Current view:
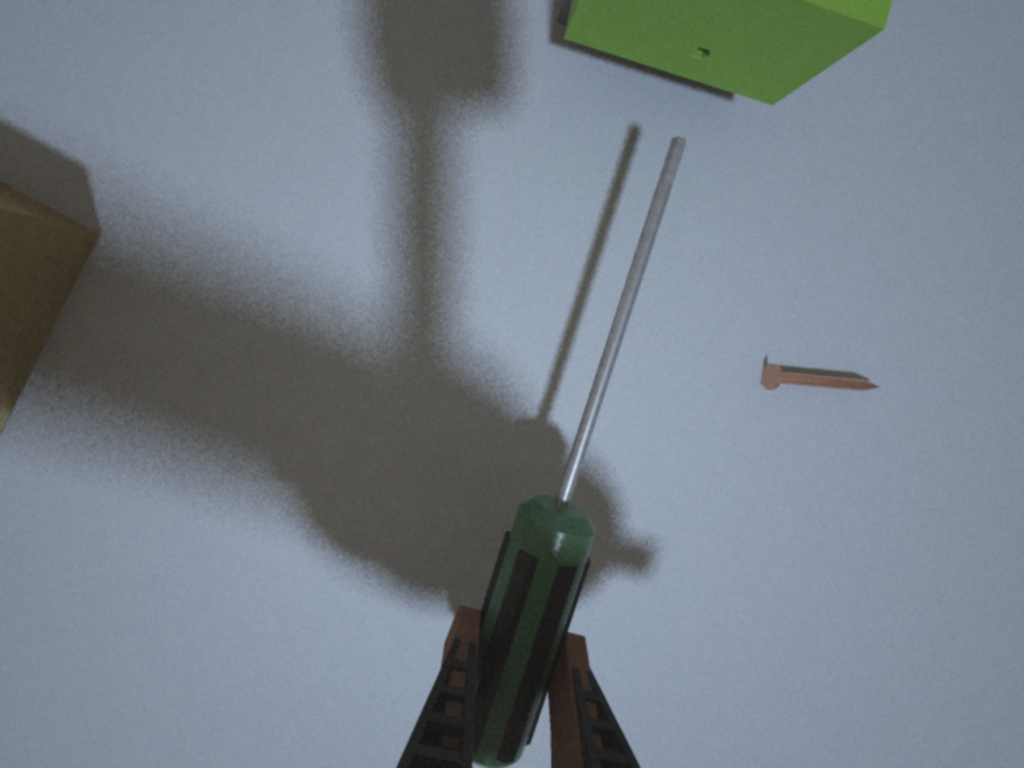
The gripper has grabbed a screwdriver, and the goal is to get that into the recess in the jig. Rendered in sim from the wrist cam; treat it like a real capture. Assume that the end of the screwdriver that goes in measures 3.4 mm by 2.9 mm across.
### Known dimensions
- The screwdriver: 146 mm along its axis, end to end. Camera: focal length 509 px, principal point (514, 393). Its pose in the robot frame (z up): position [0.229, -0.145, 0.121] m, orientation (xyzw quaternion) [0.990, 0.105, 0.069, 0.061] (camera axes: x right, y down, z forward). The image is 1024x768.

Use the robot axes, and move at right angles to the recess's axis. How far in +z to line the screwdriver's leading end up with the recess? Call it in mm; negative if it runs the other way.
0.0

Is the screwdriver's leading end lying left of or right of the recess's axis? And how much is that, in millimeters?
0.0 mm

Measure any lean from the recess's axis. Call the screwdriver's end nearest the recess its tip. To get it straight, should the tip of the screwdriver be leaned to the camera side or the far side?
Lean it 2.4° to the camera side.

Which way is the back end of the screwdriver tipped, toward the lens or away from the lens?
Toward the lens

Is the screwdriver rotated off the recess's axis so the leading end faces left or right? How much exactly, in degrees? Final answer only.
4.2° right

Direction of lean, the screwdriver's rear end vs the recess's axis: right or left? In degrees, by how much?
4.2° left

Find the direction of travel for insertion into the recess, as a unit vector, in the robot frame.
[0.00, 1.00, 0.00]

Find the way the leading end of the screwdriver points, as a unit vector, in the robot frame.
[0.08, 1.00, -0.01]

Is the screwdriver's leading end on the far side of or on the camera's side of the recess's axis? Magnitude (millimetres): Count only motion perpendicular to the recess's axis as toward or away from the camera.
0.0 mm
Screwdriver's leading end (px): (679, 139)
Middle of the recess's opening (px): (700, 53)
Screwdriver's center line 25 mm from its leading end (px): (642, 252)
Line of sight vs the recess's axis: 60.3°
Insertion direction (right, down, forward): [0.22, -0.97, -0.11]
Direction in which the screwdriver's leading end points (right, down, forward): [0.30, -0.95, -0.08]
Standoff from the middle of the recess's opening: 17.8 mm
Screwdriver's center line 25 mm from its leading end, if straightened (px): (651, 255)
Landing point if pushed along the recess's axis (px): (700, 53)
